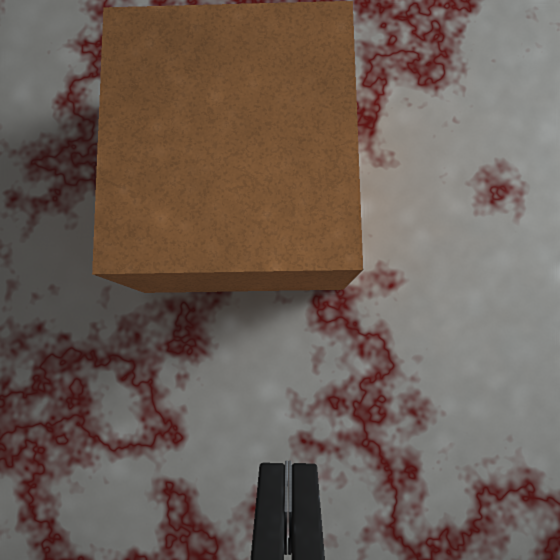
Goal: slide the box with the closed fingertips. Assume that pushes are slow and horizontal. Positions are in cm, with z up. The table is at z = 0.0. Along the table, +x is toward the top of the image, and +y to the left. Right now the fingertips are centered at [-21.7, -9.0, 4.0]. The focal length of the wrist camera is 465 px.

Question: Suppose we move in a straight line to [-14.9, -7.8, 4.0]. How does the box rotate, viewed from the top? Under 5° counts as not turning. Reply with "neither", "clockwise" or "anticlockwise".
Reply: neither

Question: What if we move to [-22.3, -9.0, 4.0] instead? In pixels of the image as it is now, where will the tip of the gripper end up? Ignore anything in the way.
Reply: [288, 504]
